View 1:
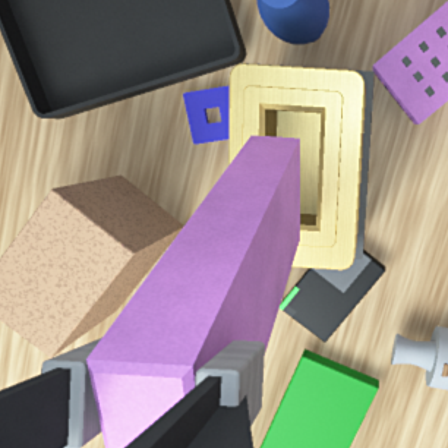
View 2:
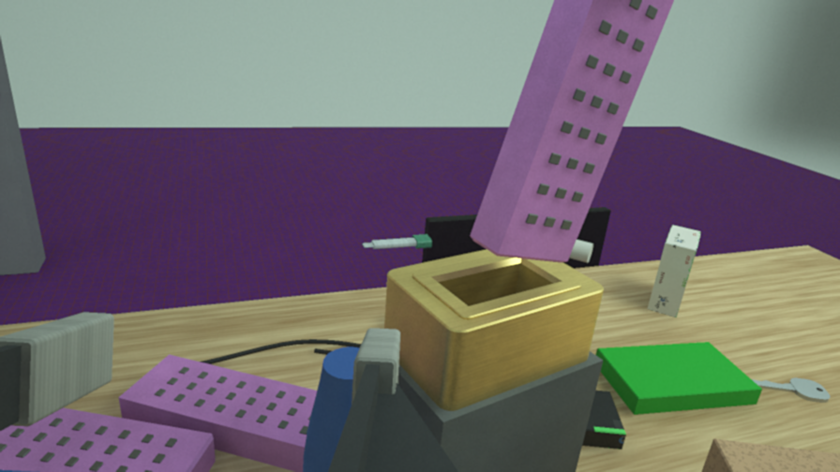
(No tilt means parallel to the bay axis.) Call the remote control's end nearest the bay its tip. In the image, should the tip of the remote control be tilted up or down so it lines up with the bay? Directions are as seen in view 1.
down
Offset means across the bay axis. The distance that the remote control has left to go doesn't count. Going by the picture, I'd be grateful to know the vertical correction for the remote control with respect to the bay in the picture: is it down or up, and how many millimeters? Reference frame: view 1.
Up, 6.4 mm
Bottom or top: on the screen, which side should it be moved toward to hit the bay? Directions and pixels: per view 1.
top
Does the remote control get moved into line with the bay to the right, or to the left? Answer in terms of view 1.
right
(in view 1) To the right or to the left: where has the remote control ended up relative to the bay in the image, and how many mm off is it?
To the left, 3.5 mm
